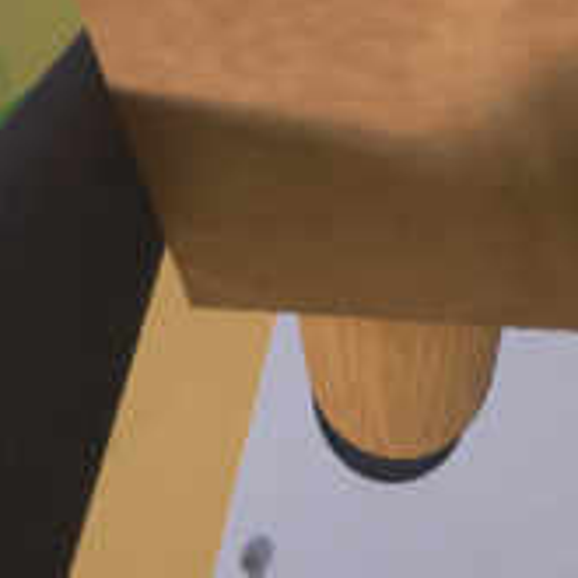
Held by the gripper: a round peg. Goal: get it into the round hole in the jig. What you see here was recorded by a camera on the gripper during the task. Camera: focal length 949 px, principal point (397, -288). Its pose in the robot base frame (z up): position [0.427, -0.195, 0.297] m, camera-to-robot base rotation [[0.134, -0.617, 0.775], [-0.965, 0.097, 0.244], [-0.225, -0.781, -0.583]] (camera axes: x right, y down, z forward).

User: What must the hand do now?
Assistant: Swing the round peg's back end 2° right, pivoting on its leading end. Shift the round peg 5.5 mm up in the image. Then slide it straight in.

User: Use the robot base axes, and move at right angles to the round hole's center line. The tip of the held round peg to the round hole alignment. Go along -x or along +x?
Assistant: +x

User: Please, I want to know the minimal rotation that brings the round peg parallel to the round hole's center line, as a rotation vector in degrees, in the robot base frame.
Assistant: [2, 1, 0]

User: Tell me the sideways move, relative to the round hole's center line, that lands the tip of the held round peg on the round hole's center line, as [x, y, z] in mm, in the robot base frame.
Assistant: [5.5, 0.4, 0.2]

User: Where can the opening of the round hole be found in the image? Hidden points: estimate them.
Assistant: (392, 382)

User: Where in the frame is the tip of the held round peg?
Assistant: (400, 345)

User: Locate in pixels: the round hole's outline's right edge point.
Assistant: (472, 383)

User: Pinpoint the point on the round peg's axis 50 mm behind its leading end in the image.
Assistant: (402, 189)

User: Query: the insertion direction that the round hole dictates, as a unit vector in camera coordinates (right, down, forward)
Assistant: [-0.04, 0.77, 0.63]

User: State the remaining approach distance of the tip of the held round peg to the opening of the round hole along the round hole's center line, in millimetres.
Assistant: 36.5 mm

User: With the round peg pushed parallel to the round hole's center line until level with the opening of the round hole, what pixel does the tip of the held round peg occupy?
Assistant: (390, 420)

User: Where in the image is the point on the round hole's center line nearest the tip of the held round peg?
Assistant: (402, 302)

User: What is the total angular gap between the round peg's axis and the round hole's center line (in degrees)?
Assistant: 2°
